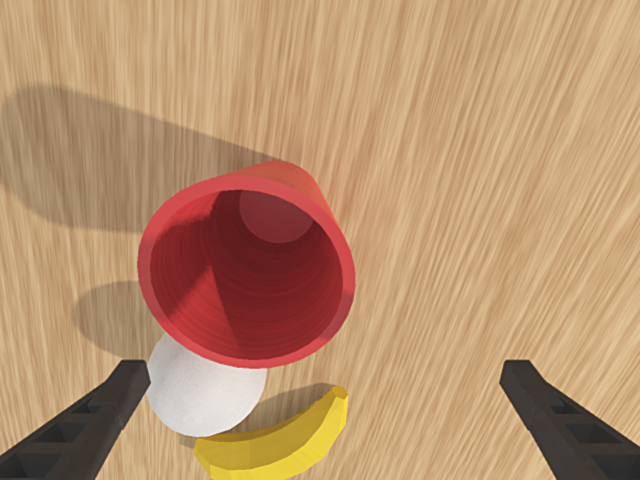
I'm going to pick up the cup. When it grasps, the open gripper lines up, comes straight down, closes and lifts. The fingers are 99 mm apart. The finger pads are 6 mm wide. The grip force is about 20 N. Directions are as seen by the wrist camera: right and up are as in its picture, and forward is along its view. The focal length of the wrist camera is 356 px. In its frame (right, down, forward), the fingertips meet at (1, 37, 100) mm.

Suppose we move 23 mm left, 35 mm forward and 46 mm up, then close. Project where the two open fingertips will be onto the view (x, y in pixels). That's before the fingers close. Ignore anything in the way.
(133, 216) and (392, 215)

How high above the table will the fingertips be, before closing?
34 mm

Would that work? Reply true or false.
true
